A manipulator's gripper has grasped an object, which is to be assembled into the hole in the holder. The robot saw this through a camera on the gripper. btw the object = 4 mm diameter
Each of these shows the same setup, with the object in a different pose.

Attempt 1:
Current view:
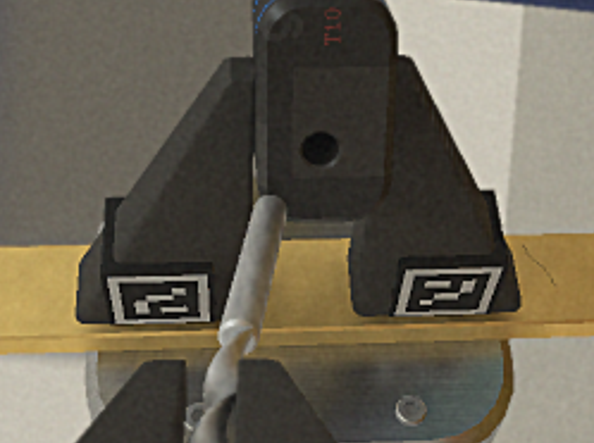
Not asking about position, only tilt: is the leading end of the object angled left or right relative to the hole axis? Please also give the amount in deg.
Right, 9°
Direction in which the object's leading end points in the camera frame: [0.09, -0.40, 0.91]

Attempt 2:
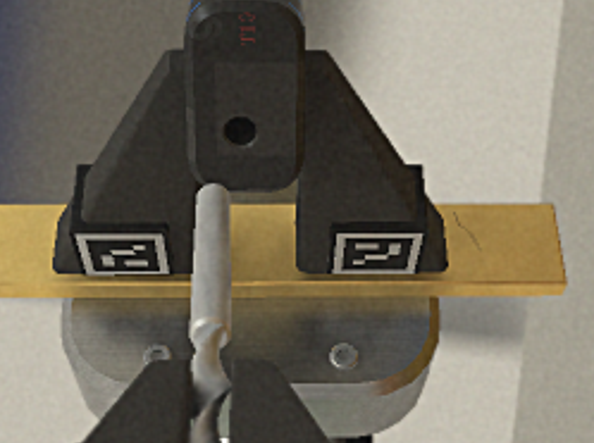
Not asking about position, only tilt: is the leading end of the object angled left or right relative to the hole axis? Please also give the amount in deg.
Left, 2°
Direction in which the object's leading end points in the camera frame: [-0.06, -0.44, 0.90]

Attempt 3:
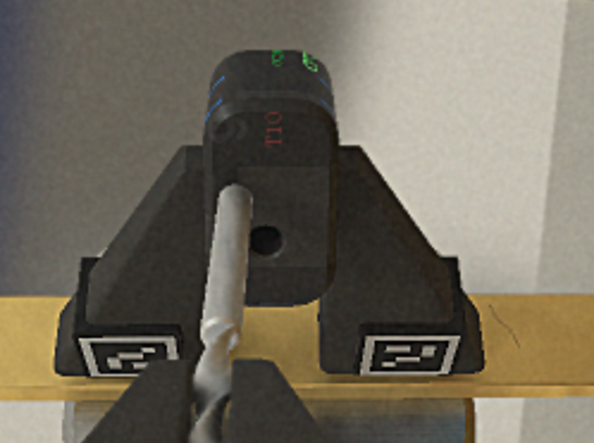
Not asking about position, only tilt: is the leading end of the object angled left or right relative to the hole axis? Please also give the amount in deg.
Right, 1°
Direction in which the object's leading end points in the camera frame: [-0.01, -0.43, 0.90]
